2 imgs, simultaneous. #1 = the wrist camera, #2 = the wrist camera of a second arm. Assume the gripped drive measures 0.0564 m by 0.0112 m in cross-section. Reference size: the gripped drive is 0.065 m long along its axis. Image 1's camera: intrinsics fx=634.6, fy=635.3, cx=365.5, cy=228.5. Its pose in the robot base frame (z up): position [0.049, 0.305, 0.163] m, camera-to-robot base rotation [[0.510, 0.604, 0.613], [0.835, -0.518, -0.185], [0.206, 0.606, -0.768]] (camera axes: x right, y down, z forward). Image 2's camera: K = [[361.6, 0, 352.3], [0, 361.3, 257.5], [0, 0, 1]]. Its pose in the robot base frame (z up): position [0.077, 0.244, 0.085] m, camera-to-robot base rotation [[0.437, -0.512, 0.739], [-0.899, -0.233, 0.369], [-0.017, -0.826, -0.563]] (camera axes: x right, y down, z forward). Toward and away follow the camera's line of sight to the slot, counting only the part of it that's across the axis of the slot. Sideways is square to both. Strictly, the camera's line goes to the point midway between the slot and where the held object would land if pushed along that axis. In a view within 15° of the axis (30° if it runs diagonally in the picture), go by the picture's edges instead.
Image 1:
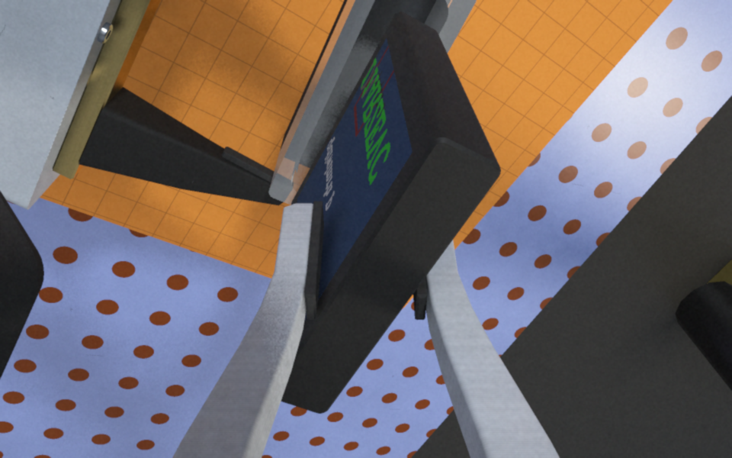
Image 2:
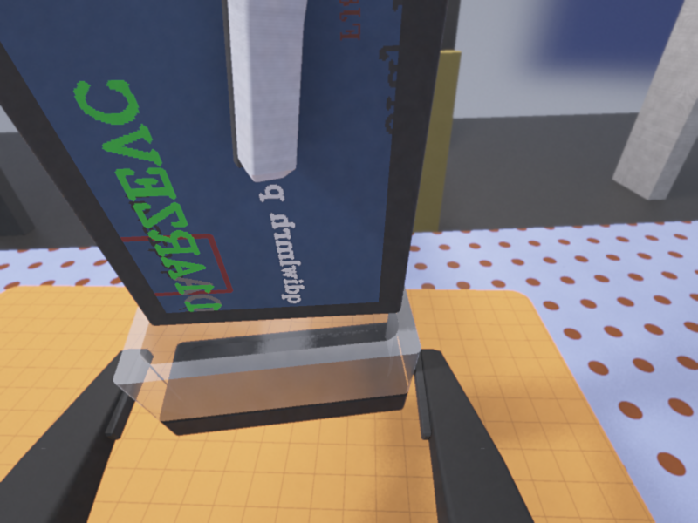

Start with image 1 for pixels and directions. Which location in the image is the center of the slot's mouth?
(364,103)
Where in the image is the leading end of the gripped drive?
(359,125)
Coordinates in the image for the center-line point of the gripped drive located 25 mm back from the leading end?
(363,174)
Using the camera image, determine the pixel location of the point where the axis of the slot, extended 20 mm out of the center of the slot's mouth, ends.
(363,135)
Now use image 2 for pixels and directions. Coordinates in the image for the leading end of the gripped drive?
(279,301)
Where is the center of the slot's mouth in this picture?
(273,321)
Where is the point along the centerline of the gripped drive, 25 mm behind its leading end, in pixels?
(259,217)
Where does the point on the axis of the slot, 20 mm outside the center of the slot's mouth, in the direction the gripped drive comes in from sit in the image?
(258,270)
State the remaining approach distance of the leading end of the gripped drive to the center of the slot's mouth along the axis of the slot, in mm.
8 mm
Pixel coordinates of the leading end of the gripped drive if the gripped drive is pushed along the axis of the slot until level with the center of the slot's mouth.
(284,320)
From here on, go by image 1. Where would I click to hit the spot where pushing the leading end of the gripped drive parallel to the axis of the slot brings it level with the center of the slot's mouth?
(359,112)
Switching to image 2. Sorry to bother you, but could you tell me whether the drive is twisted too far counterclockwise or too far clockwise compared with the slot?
Clockwise
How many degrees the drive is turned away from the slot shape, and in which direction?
3° clockwise
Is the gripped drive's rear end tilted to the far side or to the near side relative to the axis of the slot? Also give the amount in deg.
Far side, 3 degrees
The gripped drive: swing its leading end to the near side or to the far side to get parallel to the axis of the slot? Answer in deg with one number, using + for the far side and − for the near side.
3
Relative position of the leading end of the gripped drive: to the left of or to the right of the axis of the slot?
Right
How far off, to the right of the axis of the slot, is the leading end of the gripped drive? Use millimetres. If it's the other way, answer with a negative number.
3
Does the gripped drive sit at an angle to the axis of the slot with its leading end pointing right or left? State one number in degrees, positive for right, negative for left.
-1
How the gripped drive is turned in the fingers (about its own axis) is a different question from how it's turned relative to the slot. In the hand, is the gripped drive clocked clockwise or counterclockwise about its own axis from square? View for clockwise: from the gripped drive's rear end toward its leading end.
Clockwise
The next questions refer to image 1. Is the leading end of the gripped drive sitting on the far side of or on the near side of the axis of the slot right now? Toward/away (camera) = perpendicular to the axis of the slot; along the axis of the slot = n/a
Far side
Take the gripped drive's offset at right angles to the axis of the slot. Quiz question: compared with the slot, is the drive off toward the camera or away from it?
Away from it
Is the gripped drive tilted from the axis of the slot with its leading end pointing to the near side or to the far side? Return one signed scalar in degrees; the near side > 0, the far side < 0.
1
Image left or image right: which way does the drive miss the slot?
Image left
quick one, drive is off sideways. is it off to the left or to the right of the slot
to the left
